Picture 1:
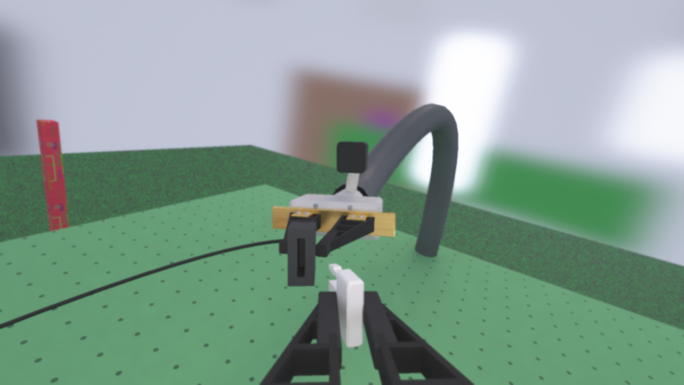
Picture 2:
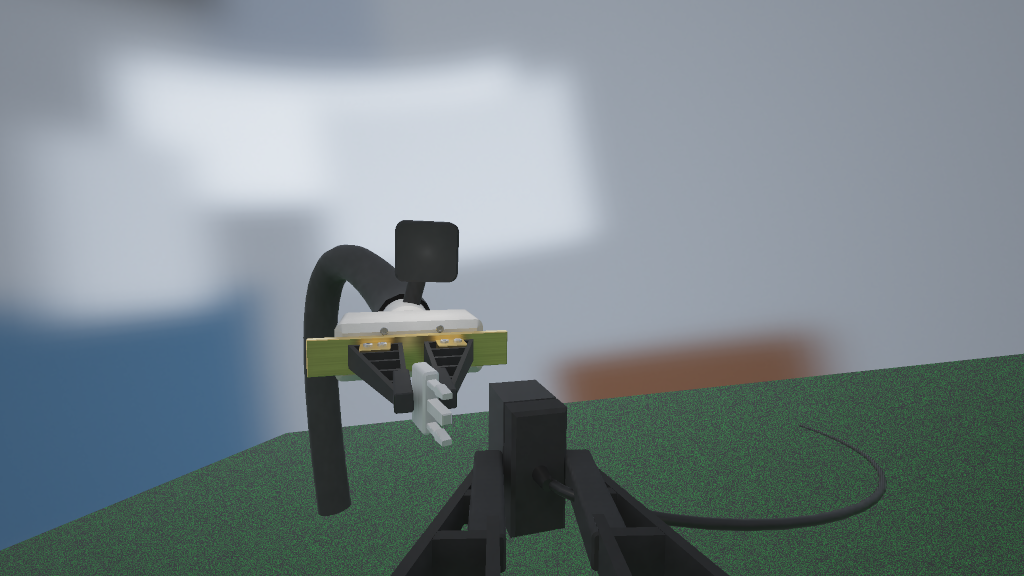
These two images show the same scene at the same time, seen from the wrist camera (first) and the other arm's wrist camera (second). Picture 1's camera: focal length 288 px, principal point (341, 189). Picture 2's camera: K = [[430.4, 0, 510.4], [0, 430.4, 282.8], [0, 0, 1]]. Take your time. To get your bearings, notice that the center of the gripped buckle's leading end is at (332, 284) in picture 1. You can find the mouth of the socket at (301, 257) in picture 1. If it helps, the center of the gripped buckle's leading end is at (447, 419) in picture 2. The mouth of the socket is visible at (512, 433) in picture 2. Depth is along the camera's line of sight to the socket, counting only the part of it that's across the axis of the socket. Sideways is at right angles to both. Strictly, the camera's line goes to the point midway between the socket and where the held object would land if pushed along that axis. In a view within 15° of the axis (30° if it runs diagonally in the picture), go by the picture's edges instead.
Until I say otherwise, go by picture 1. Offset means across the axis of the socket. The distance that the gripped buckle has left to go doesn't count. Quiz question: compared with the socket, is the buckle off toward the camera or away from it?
Away from it
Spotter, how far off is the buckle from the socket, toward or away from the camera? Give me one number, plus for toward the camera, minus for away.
-3 mm
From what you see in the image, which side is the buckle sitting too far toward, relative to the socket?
The right
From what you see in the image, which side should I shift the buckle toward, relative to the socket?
The left
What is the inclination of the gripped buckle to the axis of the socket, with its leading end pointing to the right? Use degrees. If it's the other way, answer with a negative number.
-14
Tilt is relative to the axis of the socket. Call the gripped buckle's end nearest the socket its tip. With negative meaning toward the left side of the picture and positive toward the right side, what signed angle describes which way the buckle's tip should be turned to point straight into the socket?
+14°
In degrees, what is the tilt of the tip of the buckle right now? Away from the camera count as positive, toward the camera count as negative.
+4°
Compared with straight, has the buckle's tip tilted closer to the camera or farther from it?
Farther from the camera.
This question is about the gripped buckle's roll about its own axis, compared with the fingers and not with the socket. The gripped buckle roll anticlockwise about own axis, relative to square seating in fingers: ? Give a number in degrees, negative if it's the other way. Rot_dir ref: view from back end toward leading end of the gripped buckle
0
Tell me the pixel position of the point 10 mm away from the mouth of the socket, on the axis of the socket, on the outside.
(299, 263)
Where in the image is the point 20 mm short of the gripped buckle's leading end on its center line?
(345, 301)
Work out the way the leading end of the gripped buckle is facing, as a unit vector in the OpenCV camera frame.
[-0.31, -0.06, 0.95]
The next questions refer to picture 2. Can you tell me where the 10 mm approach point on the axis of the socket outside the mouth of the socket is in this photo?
(504, 421)
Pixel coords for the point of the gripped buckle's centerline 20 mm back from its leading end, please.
(429, 401)
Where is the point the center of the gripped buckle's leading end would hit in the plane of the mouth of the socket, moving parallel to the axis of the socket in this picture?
(458, 451)
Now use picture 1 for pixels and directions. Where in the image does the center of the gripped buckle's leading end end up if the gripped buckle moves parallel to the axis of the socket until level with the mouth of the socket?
(331, 264)
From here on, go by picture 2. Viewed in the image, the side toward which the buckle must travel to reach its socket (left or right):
Right
